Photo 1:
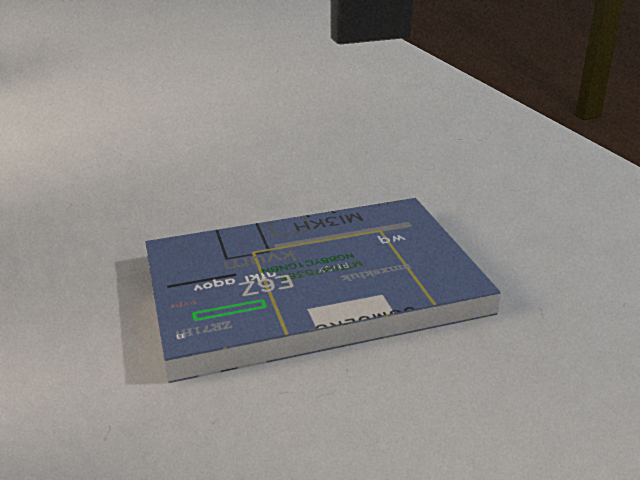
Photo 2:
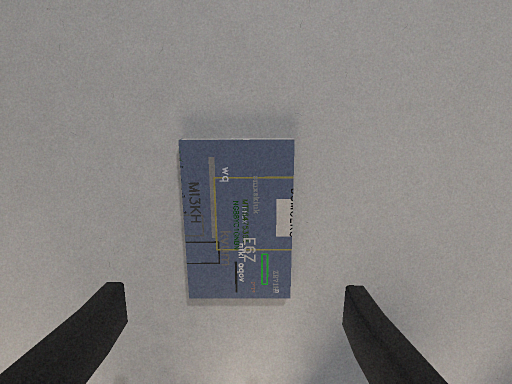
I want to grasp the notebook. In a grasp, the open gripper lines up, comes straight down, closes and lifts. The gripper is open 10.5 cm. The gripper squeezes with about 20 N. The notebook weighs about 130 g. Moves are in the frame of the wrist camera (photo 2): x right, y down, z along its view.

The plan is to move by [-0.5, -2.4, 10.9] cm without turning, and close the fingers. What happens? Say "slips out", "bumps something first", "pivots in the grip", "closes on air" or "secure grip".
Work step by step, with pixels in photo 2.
Open fingertips: [173, 228] and [301, 230]
Their height above the table: 1.9 cm
Way in: clear.
Between the pads: nothing. They close 0.7 cm short of it.
Answer: closes on air

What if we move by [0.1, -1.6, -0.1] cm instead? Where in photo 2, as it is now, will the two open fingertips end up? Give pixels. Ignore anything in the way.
[126, 270] and [346, 273]

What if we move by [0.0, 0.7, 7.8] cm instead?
[169, 276] and [314, 278]
